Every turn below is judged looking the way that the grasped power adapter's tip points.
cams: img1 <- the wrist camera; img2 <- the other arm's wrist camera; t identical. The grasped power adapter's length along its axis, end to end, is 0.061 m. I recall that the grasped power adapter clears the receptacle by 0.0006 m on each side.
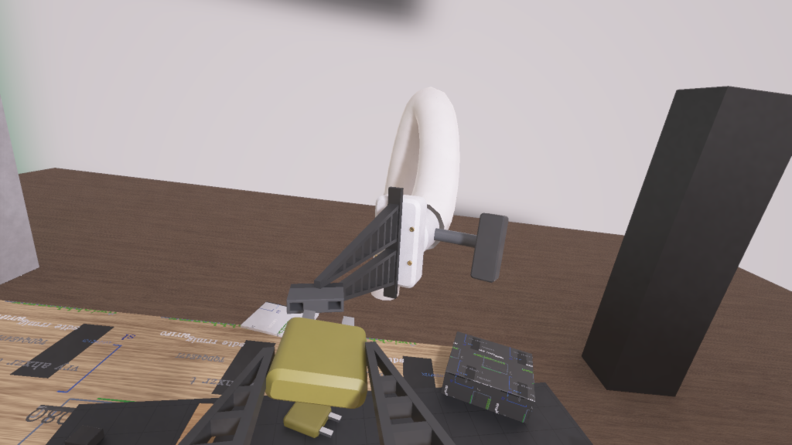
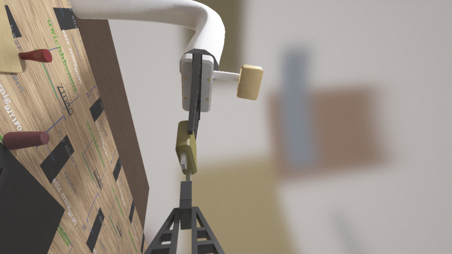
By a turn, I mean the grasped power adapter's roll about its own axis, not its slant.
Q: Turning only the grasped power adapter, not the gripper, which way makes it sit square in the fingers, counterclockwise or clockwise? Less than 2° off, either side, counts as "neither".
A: Counterclockwise
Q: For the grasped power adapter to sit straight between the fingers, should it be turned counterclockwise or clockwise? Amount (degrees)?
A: Counterclockwise, 11°
